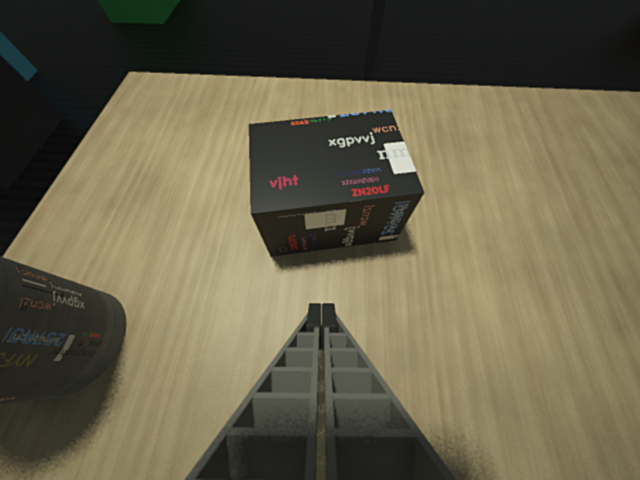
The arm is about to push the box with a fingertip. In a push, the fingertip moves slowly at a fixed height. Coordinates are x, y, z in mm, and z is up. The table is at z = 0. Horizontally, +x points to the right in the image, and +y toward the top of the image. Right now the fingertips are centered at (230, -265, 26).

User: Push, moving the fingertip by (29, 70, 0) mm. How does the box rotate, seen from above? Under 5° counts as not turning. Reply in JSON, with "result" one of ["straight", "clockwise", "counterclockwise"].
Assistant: {"result": "counterclockwise"}
